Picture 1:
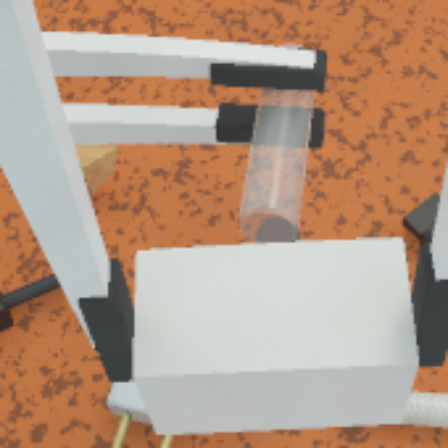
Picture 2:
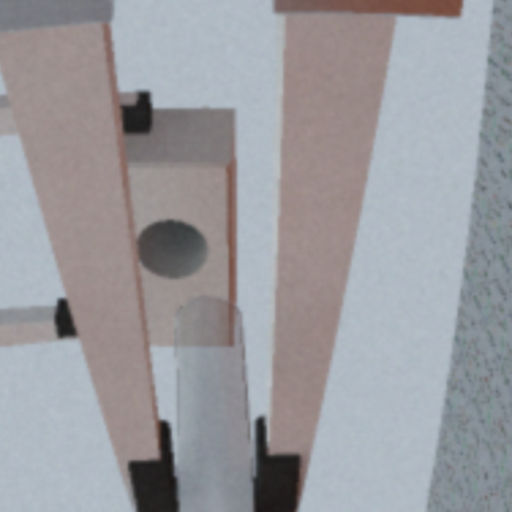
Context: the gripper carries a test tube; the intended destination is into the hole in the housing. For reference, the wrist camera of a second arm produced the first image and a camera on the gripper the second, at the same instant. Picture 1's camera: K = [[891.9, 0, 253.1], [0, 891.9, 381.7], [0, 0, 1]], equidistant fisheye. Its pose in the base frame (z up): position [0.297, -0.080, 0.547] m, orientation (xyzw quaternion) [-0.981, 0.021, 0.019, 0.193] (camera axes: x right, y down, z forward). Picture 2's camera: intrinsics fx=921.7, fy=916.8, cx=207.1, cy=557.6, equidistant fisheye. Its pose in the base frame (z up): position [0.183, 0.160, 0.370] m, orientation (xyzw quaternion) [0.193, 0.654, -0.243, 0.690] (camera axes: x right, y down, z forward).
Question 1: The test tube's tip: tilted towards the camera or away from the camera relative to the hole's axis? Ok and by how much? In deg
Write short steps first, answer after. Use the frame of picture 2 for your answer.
Tip at [208, 316]
30 mm back along its center line: [213, 443]
If it were straight, that would be at [197, 427]
The difference has a component of 16.3 px away from the camera
At about 3.97 px/mm, that's 16.3 / 3.97 = 4.1 mm
Its rear end leans asin(4.1 / 30) = 8° that way, so its tip points towards the camera
So: towards, 8 degrees

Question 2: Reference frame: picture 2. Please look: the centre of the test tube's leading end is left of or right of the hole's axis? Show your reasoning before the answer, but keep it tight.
Tip at [208, 316], hole at [171, 249]
Gap along the axis ≈ 18.4 mm
Pushed straight in, it lands at [213, 262]
Its miss has a component of 43.0 px right
Scale that way ≈ 4.85 px/mm
Offset = 43.0 / 4.85 = 8.9 mm
So: right

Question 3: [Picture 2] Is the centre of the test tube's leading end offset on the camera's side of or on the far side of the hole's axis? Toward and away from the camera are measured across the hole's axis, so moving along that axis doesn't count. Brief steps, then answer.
Picture 2: tip at [208, 316], hole at [171, 249]
Picture 1: tip at [267, 230], hole at [254, 285]
Let g be the gap along the axis, d the offset away from picture 2's camera, and s the offset to the right in picture 2
s ≈ 8.9 mm
In picture 2 it looks 11.8 mm out along the axis: 0.58 g + 0.82 d - 0.03 s = 11.8
In picture 1 it looks 11.8 mm out along the axis: 0.87 g + 0.08 d - 0.49 s = 11.8
Solving: g = 18.4 mm, d = 1.7 mm
So: far side

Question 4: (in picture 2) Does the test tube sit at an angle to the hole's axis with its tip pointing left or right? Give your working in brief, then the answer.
Tip at [208, 316]
30 mm back along its center line: [213, 443]
If it were straight, that would be at [197, 427]
The difference has a component of 19.0 px right
At about 5.82 px/mm, that's 19.0 / 5.82 = 3.3 mm
Its rear end leans asin(3.3 / 30) = 6° that way, so its tip points left
So: left
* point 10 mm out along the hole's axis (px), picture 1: [252, 242]
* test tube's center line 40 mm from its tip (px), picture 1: [286, 101]
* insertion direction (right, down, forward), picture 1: [0.03, 0.92, -0.40]
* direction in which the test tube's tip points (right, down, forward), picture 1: [-0.12, 0.87, -0.47]
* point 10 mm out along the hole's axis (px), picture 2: [167, 278]
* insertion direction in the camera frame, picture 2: [0.06, -0.81, 0.58]
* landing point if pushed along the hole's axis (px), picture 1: [271, 305]

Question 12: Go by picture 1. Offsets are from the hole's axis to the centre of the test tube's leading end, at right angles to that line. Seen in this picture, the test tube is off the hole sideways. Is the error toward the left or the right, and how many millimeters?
Toward the right, 3.2 mm

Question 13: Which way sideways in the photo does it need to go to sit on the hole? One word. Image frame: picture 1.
left
